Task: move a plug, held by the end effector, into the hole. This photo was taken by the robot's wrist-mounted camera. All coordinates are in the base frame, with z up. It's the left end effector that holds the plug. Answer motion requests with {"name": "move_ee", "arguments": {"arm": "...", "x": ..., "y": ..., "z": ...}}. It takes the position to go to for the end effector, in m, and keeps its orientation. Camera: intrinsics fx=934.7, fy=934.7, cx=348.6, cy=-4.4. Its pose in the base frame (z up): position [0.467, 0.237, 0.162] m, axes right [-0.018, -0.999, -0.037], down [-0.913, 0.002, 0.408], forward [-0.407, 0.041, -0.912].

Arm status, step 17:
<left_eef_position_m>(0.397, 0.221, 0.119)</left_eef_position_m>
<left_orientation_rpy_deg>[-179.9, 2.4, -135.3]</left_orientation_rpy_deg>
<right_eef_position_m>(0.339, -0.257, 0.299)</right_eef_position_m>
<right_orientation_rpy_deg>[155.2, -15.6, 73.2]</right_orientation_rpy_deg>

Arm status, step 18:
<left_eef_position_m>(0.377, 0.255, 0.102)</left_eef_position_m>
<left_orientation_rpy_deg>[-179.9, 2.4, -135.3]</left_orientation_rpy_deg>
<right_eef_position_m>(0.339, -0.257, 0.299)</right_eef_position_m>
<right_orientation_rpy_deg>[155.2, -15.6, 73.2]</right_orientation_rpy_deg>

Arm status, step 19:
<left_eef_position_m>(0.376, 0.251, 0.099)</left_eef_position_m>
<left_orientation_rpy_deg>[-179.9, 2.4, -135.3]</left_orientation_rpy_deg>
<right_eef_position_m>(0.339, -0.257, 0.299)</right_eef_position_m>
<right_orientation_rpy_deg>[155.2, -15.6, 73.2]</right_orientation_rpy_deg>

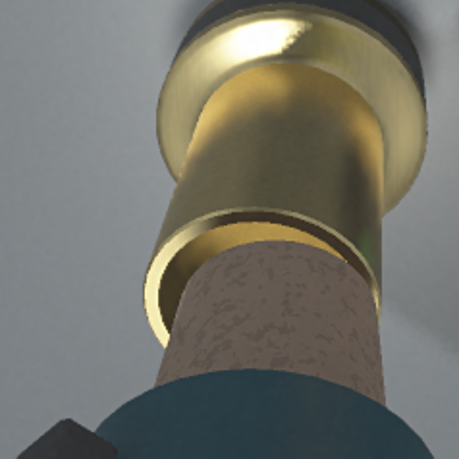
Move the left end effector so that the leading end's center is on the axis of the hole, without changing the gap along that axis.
{"name": "move_ee", "arguments": {"arm": "left", "x": 0.373, "y": 0.254, "z": 0.099}}
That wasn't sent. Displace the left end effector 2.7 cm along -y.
{"name": "move_ee", "arguments": {"arm": "left", "x": 0.376, "y": 0.224, "z": 0.099}}
